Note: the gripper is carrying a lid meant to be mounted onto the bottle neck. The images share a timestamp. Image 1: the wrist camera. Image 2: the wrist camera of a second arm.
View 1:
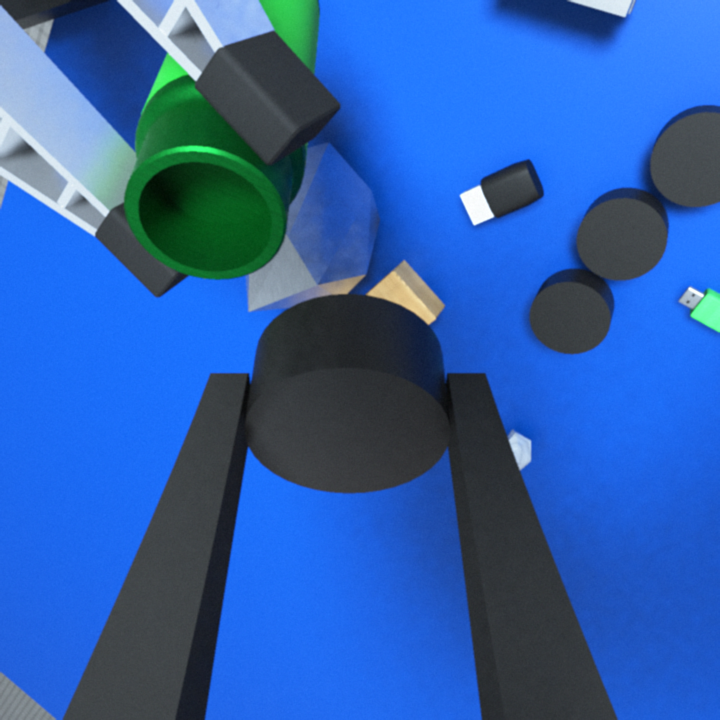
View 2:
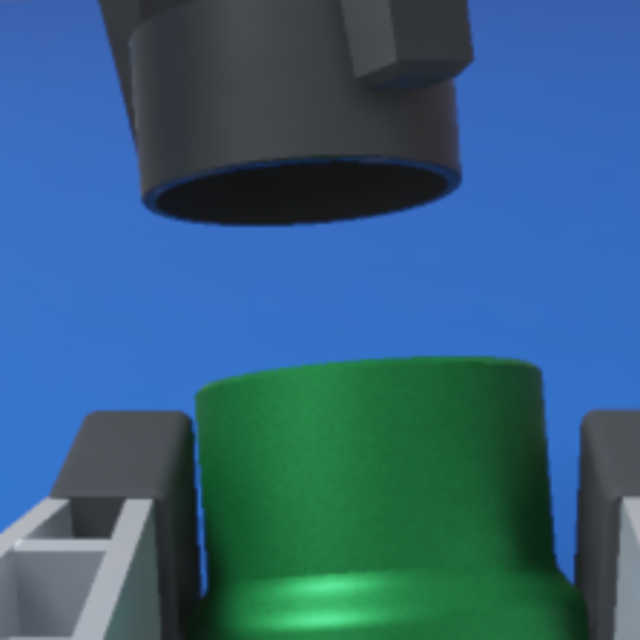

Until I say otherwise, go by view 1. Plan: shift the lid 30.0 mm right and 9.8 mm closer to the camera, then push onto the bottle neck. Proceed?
Not yet. That move goes the wrong way. Shift the lid 30.0 mm left and 9.8 mm closer to the camera. Then slide it straight on.
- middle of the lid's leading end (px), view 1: [349, 363]
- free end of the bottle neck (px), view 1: [205, 220]
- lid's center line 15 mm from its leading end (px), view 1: [347, 427]
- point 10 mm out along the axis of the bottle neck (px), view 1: [197, 253]
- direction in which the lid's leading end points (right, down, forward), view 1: [0.01, -0.73, 0.69]
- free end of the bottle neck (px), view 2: [368, 379]
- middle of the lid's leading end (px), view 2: [302, 195]
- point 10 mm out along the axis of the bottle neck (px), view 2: [360, 268]
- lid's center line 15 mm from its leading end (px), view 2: [292, 58]
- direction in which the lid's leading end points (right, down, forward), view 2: [0.07, 1.00, -0.03]
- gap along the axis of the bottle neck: 23.7 mm
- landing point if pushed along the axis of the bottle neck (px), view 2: [317, 414]
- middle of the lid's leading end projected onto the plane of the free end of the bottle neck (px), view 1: [350, 279]

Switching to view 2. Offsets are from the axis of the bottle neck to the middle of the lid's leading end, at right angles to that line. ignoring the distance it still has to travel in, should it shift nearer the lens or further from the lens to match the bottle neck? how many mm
nearer the lens, 31.1 mm

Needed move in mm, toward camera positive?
31.1 mm

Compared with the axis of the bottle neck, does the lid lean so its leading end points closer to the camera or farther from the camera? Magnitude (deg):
farther, 1 deg
